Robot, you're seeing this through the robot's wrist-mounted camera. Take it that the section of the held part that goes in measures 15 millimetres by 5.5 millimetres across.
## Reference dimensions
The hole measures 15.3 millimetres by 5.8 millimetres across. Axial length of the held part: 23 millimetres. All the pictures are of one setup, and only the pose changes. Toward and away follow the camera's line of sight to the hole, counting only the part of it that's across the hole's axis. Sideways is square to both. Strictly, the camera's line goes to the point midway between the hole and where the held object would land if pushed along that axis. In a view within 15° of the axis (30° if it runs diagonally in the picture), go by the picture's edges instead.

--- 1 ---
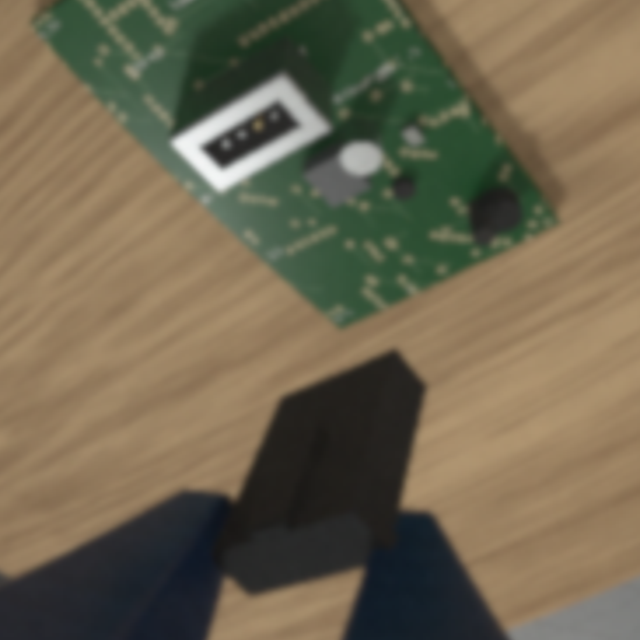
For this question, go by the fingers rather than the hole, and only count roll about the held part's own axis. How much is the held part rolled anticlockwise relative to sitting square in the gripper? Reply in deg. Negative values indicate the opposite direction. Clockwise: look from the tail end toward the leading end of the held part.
29

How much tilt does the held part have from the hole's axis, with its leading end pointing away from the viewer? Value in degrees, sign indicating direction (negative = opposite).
14

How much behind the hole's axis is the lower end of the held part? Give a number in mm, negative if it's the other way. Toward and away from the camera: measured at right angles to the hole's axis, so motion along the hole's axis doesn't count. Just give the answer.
-5
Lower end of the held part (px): [352, 390]

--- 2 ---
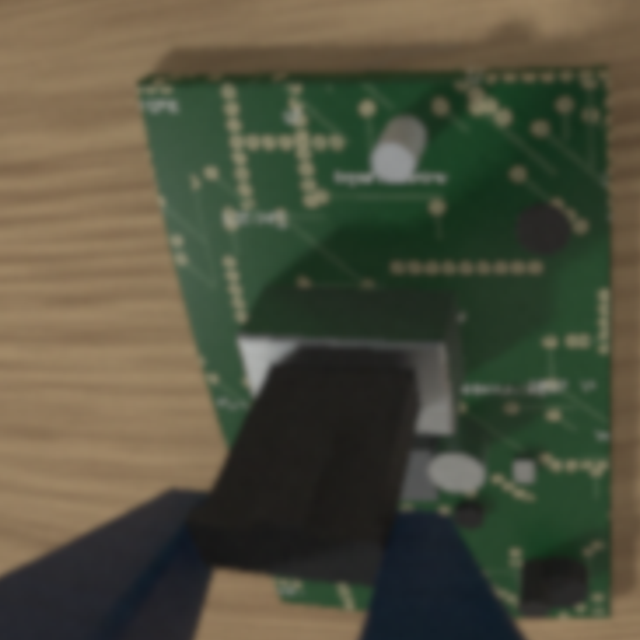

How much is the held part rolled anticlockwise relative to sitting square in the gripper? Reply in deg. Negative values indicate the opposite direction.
0

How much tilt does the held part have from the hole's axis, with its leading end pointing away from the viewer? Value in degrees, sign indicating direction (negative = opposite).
0

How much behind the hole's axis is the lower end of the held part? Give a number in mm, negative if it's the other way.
0
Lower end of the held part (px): [344, 389]

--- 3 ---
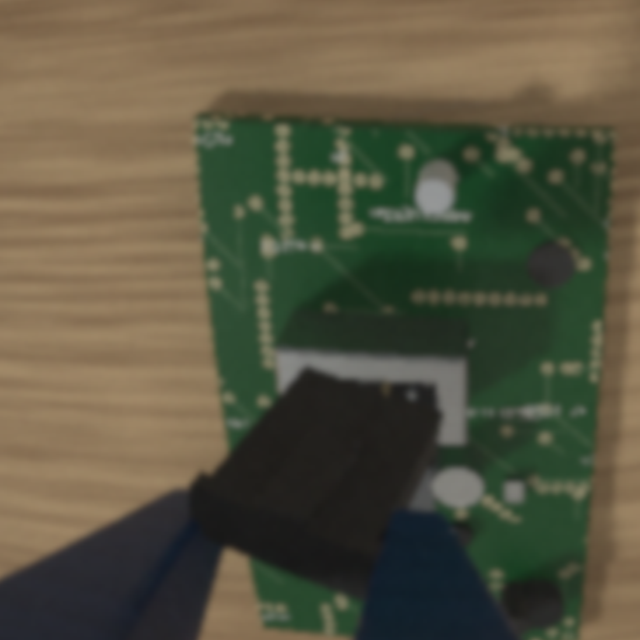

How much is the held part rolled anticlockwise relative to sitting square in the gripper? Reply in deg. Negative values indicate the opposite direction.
-15

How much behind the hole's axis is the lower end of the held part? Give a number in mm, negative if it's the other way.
-5
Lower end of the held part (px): [371, 408]
